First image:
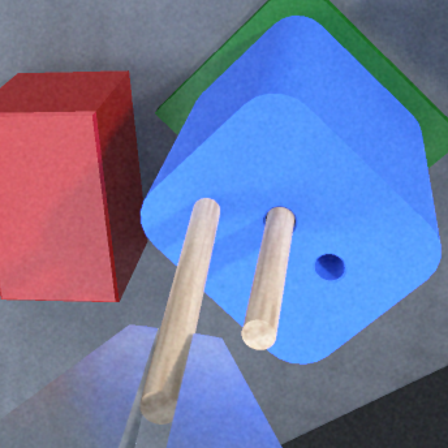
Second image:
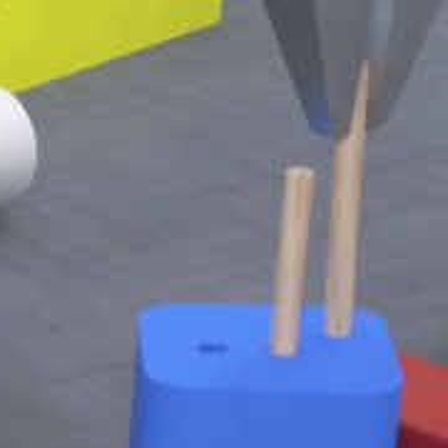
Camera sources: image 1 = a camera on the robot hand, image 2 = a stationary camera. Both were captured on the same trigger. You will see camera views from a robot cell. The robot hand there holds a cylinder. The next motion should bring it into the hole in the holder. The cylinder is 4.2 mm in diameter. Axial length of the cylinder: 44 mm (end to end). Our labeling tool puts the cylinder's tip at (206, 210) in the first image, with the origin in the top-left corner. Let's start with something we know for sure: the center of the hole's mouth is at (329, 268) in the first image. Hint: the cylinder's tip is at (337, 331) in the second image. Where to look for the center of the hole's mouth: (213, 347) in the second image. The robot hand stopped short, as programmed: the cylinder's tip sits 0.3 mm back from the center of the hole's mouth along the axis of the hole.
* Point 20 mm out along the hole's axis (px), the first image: (324, 347)
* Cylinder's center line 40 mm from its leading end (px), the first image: (166, 380)
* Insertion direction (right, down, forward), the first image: [0.15, -0.29, 0.94]
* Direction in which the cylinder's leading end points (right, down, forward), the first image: [0.10, -0.30, 0.95]
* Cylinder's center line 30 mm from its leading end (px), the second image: (348, 152)
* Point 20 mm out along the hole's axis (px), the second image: (223, 226)
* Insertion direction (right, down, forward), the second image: [0.02, 0.88, 0.47]
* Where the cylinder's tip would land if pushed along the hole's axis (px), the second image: (337, 333)
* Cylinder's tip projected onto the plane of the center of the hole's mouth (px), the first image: (207, 209)

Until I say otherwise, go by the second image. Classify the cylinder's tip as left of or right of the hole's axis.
Right

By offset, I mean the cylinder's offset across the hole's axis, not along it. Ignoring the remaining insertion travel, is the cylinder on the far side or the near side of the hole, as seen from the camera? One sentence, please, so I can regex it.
It is on the far side.

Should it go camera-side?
Yes.

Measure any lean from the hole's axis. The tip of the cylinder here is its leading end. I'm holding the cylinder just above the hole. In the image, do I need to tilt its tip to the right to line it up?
No

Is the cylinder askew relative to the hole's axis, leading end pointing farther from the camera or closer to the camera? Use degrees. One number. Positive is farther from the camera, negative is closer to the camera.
2

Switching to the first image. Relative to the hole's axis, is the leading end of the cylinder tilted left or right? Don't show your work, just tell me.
Left
